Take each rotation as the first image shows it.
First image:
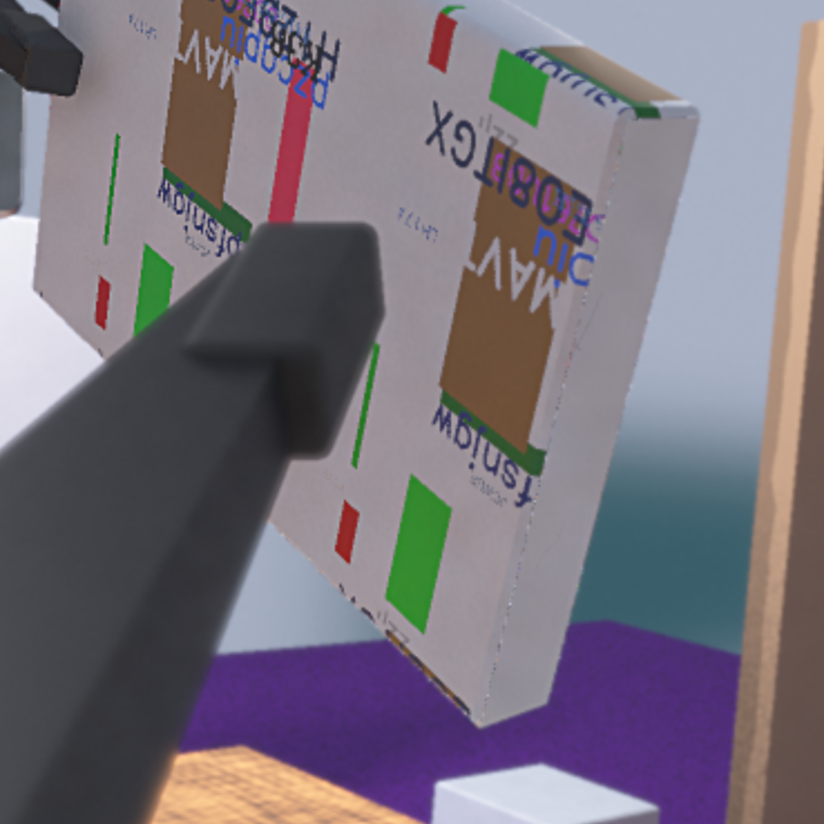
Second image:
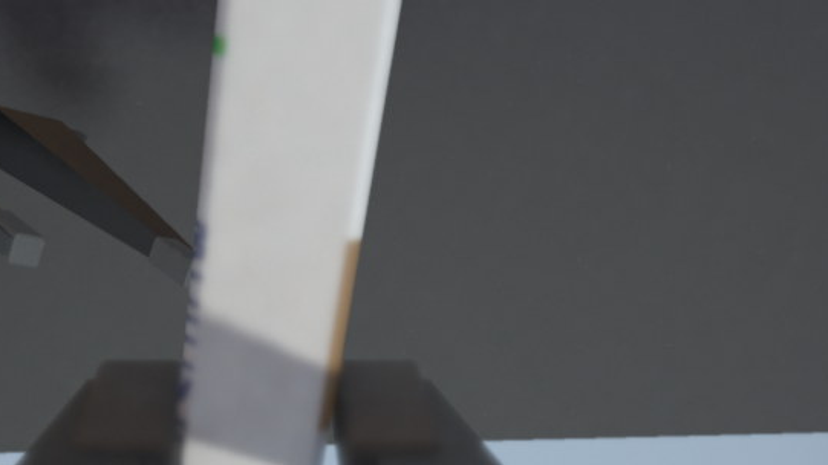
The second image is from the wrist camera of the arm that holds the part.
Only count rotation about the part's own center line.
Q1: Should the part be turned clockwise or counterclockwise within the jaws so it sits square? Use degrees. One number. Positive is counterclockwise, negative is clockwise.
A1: -6.9
